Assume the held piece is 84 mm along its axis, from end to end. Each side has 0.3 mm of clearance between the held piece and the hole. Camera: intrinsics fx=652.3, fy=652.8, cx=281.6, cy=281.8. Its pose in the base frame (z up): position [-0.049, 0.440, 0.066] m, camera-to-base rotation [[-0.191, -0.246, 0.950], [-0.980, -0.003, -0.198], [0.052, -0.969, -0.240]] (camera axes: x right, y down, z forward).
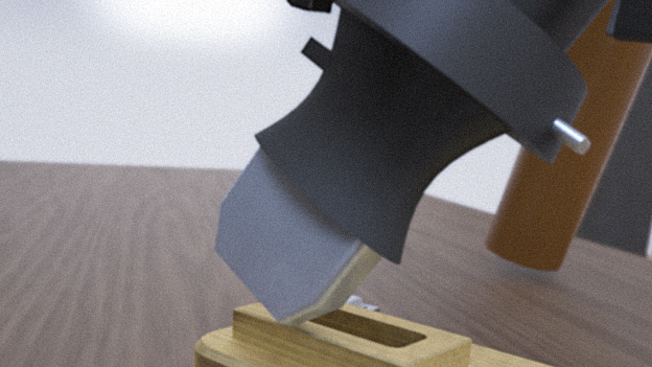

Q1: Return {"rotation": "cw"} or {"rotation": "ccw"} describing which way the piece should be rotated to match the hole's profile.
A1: {"rotation": "cw"}
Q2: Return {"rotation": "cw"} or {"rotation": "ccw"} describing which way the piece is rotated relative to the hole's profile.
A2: {"rotation": "ccw"}
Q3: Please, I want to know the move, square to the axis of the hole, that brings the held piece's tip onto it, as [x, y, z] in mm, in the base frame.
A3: [-4.3, -17.3, 0.0]
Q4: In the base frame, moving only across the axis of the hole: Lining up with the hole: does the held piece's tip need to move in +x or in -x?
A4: -x
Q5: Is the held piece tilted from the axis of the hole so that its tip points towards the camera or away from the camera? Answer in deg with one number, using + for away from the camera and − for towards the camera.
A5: 8
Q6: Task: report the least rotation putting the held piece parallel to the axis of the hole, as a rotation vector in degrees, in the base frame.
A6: [-30, 15, 0]
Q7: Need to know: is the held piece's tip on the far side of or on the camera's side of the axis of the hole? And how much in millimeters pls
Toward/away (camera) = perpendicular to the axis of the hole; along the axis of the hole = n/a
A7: 0.1 mm to the far side
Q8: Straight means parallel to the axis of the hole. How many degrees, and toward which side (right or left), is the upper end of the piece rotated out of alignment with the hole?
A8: 32° to the right
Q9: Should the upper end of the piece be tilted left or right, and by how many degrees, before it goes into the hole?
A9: Left, 32 degrees
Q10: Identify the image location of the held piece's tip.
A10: [256, 285]
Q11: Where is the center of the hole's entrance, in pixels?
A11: [347, 322]
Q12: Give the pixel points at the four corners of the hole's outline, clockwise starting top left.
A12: [270, 309], [307, 300], [432, 336], [397, 349]
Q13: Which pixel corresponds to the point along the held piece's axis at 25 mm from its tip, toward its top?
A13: [334, 180]
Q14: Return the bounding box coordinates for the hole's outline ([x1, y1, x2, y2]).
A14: [270, 300, 432, 349]
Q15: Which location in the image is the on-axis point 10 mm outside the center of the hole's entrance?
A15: [351, 271]
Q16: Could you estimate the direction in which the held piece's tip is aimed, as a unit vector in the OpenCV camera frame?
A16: [-0.57, 0.75, 0.33]
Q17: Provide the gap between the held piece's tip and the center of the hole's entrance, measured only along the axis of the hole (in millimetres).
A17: 6.2
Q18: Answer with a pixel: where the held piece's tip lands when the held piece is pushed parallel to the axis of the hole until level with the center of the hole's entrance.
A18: [255, 316]
